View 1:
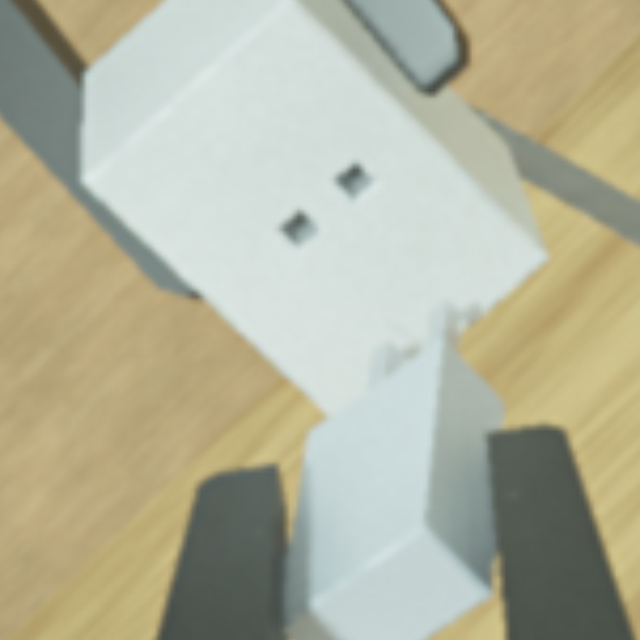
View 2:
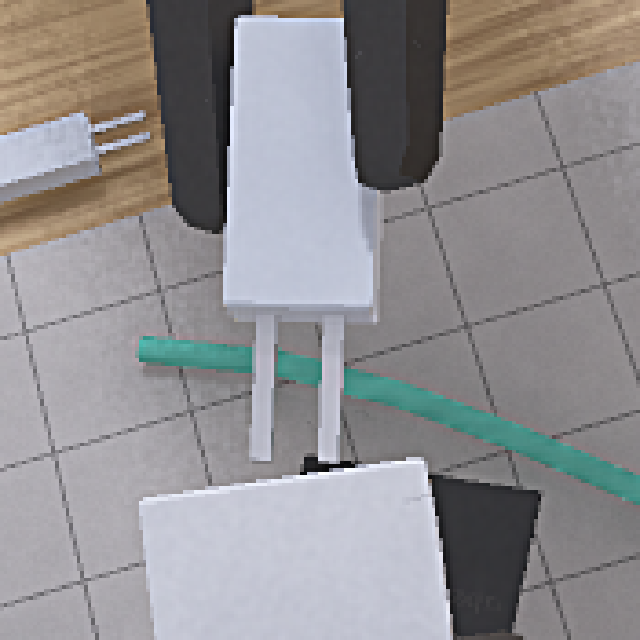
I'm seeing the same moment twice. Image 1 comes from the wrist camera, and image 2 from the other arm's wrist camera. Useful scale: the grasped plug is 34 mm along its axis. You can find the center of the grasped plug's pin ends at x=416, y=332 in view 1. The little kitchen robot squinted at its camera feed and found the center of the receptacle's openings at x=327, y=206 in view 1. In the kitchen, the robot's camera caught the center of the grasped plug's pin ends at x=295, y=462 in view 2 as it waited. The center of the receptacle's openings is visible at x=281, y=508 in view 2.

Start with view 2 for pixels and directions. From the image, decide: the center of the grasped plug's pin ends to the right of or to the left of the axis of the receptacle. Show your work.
Tip at x=295, y=462, receptacle at x=281, y=508
Gap along the axis ≈ 4.9 mm
Pushed straight in, it lands at x=303, y=526
Its miss has a component of 19.9 px right
Scale that way ≈ 13.82 px/mm
Offset = 19.9 / 13.82 = 1.4 mm
=> right
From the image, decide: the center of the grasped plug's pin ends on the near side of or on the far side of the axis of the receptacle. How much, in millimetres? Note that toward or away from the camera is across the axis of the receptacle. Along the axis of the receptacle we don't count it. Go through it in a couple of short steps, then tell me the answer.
View 2: tip at x=295, y=462, receptacle at x=281, y=508
View 1: tip at x=416, y=332, receptacle at x=327, y=206
Let g be the gap along the axis, d the offset away from view 2's camera, and s the offset to the right in view 2
s ≈ 1.4 mm
In view 2 it looks 3.3 mm out along the axis: 0.99 g - 0.16 d = 3.3
In view 1 it looks 9.5 mm out along the axis: 0.36 g + 0.75 d + 0.55 s = 9.5
Solving: g = 4.8 mm, d = 9.3 mm
=> 9.3 mm to the far side
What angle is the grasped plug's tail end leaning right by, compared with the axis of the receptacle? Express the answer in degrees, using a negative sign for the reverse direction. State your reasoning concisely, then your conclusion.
Tip at x=295, y=462
30 mm back along its center line: x=311, y=73
If it were straight, that would be at x=243, y=82
The difference has a component of 67.9 px right
At about 13.03 px/mm, that's 67.9 / 13.03 = 5.2 mm
Its tail end leans asin(5.2 / 30) = 10° that way, so its tip points left
=> +10
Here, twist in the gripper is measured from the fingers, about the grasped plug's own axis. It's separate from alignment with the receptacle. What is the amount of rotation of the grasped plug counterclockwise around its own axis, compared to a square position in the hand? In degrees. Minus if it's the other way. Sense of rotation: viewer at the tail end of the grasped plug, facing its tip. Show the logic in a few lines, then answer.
Across its tip, its midline runs from x=251, y=461 to x=339, y=463
Square in the fingers, that would run from x=260, y=464 to x=330, y=459
So it's rolled about 32° counterclockwise
=> +32
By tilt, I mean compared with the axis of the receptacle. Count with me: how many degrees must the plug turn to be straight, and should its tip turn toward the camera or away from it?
3 degrees, toward the camera.
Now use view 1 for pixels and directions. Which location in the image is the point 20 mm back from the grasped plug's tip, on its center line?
x=397, y=488
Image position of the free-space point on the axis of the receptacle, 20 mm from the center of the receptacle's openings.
x=349, y=321
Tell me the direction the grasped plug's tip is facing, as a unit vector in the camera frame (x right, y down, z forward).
[0.03, -0.45, 0.89]
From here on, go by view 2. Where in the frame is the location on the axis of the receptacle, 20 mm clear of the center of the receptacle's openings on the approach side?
x=244, y=237
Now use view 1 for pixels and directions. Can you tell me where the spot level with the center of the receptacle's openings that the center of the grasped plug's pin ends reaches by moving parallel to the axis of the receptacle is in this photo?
x=410, y=304
